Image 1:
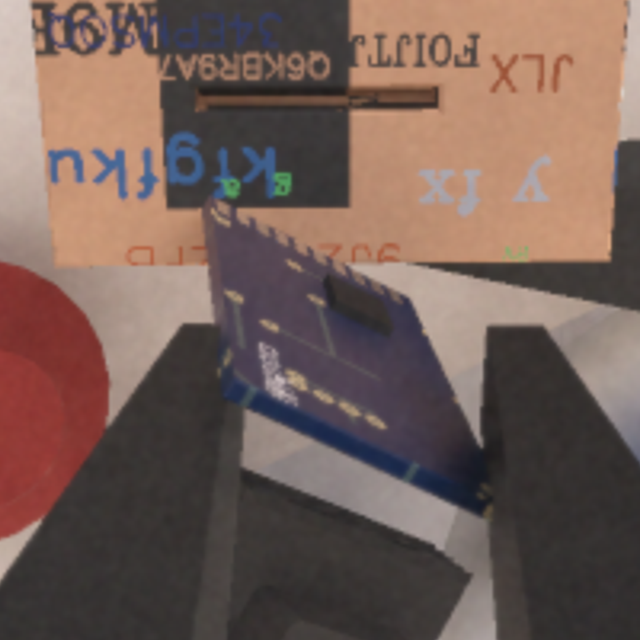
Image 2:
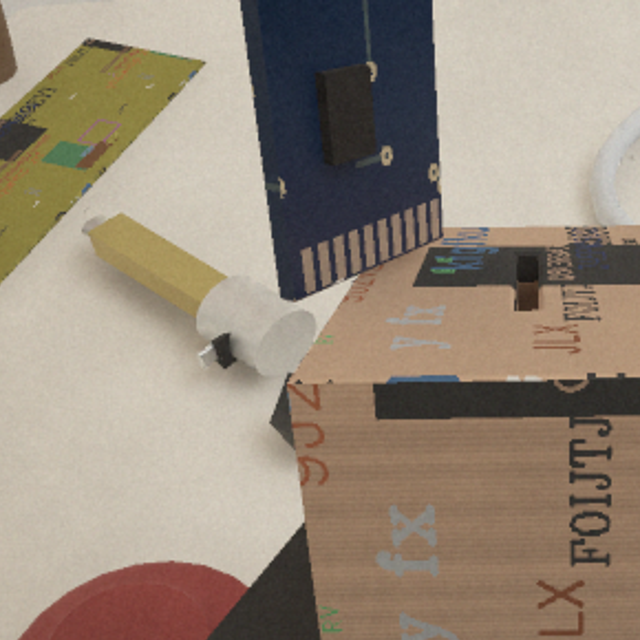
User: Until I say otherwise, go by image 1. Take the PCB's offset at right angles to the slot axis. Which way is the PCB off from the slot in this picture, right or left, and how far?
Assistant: Left, 1 mm

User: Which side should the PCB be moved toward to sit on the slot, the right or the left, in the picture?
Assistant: right

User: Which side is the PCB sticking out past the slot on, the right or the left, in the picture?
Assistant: left

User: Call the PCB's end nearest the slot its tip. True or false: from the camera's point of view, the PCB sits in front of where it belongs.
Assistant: False

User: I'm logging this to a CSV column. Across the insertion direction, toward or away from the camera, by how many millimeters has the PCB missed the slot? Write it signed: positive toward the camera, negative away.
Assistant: -14

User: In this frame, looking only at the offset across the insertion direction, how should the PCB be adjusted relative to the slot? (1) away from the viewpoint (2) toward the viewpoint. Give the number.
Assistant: 2

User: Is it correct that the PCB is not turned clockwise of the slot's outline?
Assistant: No

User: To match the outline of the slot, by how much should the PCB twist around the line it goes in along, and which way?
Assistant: Anticlockwise, 30°.

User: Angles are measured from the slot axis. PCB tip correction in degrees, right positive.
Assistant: 5

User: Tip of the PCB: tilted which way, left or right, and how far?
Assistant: 5° to the left

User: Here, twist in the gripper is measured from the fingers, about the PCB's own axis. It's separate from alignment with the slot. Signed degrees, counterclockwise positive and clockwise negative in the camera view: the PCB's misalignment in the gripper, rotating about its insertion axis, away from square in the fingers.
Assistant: -30°

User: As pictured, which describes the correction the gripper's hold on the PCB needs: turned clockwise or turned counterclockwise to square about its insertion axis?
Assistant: It needs to be turned counterclockwise.

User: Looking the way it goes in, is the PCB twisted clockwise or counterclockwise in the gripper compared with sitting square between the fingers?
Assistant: It's twisted clockwise in the gripper.
